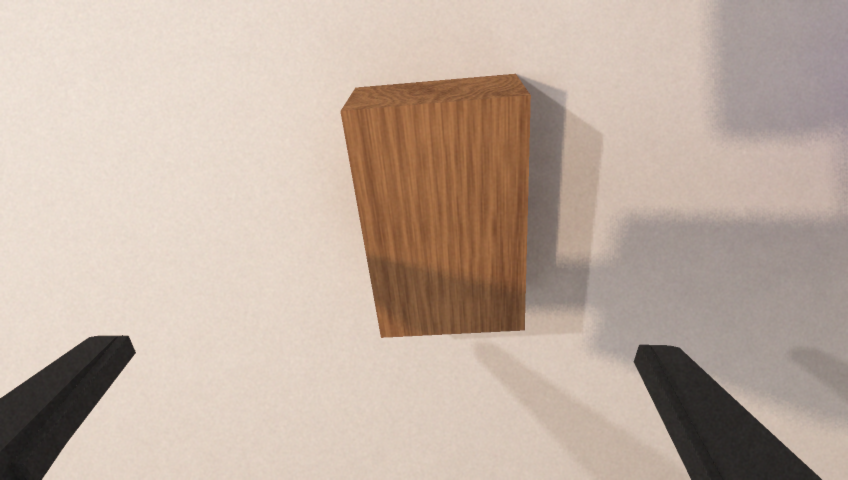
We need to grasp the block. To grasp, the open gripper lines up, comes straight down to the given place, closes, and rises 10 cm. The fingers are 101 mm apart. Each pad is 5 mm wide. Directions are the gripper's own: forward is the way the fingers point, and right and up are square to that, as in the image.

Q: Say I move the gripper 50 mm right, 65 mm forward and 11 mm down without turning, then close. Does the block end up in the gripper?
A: No.

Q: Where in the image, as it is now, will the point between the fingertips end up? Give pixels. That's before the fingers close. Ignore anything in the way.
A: (554, 236)

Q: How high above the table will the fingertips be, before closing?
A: 16 mm

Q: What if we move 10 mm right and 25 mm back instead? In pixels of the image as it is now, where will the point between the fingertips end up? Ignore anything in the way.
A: (430, 460)

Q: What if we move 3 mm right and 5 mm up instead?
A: (393, 329)

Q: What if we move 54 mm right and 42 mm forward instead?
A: (593, 243)

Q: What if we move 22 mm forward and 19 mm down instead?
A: (393, 341)
